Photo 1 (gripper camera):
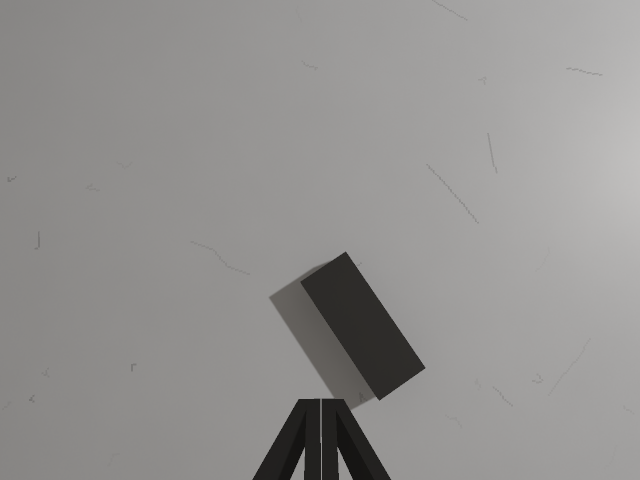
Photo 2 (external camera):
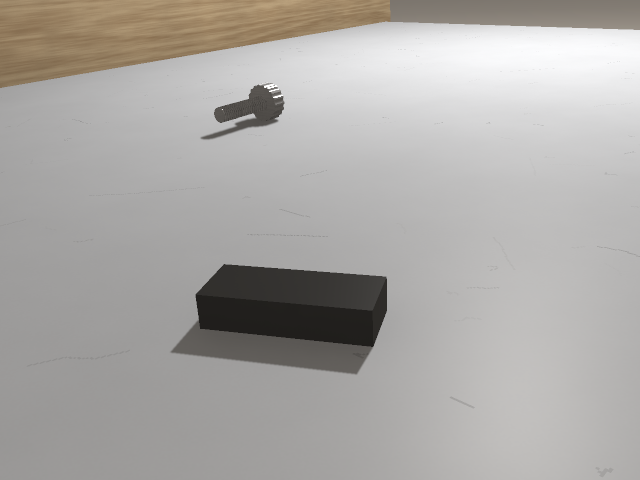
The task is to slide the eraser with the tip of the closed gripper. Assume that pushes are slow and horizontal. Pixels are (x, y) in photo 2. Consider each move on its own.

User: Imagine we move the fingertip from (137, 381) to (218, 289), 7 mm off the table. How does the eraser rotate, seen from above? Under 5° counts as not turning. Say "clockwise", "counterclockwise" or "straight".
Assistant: clockwise

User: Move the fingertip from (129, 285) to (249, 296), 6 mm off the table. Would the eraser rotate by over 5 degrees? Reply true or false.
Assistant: false

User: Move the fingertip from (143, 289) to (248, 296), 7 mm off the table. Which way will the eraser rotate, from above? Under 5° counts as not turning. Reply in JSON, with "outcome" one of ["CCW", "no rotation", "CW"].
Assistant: {"outcome": "no rotation"}

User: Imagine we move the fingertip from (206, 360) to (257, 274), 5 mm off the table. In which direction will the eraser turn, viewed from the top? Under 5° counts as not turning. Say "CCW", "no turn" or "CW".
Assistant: CW

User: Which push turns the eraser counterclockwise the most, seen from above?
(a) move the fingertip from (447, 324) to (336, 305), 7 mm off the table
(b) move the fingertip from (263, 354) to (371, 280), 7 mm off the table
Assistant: (b)

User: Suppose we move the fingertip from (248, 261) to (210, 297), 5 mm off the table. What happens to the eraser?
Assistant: It slides, and turns counterclockwise by about 30° (seen from above).
